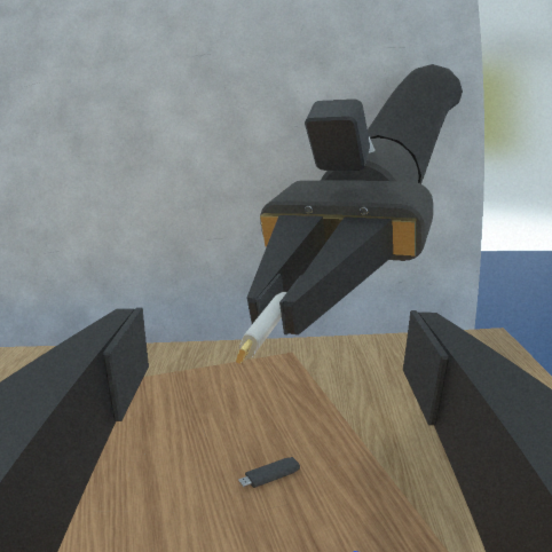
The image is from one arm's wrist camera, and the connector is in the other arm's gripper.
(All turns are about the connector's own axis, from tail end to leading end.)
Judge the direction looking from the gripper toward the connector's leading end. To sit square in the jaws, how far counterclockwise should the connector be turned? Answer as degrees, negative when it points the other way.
-27

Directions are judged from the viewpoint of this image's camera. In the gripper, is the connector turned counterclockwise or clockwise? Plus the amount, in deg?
Clockwise, 27°

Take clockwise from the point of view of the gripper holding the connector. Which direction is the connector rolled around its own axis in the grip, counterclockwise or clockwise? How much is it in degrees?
Counterclockwise, 27°

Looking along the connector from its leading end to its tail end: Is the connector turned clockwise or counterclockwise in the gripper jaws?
Clockwise
